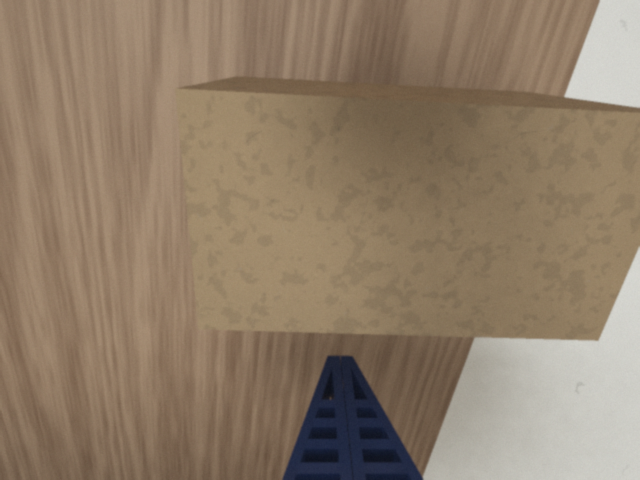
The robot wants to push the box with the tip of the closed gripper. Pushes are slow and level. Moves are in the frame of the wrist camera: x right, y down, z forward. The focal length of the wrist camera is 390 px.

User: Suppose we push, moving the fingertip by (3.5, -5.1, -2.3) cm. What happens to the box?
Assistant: It slides, and turns counterclockwise by about 25° (seen from above).

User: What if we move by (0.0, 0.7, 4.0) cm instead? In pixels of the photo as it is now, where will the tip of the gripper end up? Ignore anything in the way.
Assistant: (334, 353)

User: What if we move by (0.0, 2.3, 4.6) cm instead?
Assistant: (333, 388)

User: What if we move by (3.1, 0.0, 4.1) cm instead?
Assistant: (408, 337)

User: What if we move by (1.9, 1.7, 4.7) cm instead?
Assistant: (377, 373)

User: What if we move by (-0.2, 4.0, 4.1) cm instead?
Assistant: (329, 433)
